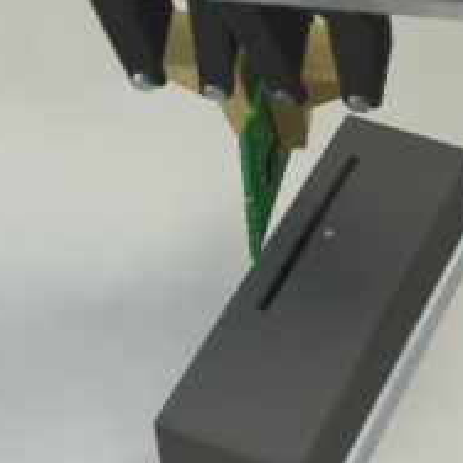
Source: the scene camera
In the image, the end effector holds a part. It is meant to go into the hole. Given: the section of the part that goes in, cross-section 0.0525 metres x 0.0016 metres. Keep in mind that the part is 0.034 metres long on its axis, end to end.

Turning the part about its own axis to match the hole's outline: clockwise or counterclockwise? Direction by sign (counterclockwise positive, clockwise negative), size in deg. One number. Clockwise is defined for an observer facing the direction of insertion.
-13

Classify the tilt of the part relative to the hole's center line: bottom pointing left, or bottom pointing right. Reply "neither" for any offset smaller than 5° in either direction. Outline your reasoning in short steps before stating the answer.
Bottom at (279, 178)
10 mm back along its center line: (277, 144)
If it were straight, that would be at (278, 146)
The difference has a component of 1.3 px left
At about 4.51 px/mm, that's 1.3 / 4.51 = 0.3 mm
Its top leans asin(0.3 / 10) = 2° that way, so its bottom points right
So: neither

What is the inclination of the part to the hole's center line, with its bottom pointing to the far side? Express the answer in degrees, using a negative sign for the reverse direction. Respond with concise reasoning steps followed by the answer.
Bottom at (279, 178)
10 mm back along its center line: (277, 144)
If it were straight, that would be at (278, 146)
The difference has a component of 1.5 px to the far side
At about 3.15 px/mm, that's 1.5 / 3.15 = 0.5 mm
Its top leans asin(0.5 / 10) = 3° that way, so its bottom points to the near side
So: -3

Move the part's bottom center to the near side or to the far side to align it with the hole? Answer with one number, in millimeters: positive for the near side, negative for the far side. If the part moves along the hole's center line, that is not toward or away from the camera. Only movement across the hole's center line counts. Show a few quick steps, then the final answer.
Bottom at (279, 178), hole at (311, 228)
Gap along the axis ≈ 12.8 mm
Pushed straight in, it lands at (281, 217)
Its miss has a component of 11.6 px to the far side
Scale that way ≈ 3.13 px/mm
Offset = 11.6 / 3.13 = 3.7 mm
So: +3.7

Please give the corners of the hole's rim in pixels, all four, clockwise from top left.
(351, 153), (360, 156), (267, 310), (257, 307)

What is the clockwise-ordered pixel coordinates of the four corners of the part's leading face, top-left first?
(298, 106), (305, 106), (258, 258), (251, 257)

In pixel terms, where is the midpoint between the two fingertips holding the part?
(277, 120)

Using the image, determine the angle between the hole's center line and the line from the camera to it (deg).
43°

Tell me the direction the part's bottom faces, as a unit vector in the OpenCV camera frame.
[0.04, 0.63, 0.77]
